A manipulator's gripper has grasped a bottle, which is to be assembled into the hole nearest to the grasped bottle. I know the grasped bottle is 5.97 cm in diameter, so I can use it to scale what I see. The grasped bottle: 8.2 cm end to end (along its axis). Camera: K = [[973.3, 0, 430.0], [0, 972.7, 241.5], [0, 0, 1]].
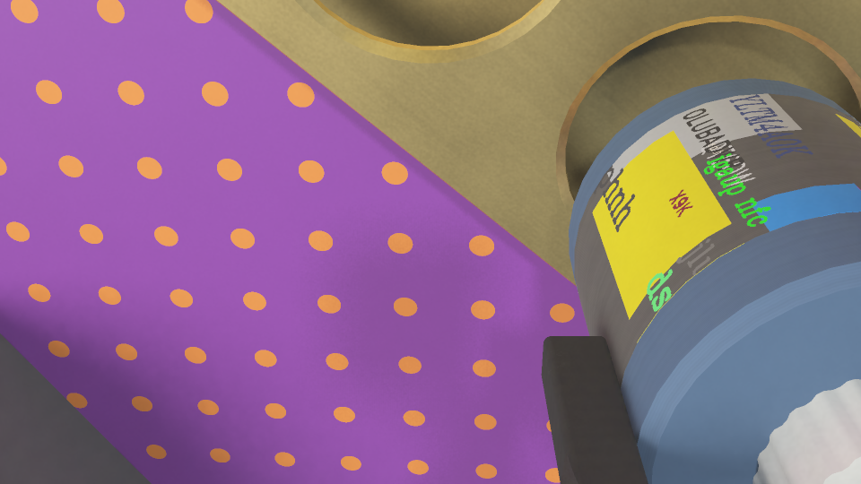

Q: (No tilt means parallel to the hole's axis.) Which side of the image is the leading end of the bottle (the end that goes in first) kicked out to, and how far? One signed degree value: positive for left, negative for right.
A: 9°

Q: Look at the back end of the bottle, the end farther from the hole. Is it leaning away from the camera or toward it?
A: Toward it

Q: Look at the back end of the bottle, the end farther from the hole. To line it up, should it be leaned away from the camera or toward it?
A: Away

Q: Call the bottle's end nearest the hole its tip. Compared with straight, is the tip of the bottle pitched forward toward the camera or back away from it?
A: The tip is pitched back away from the camera.
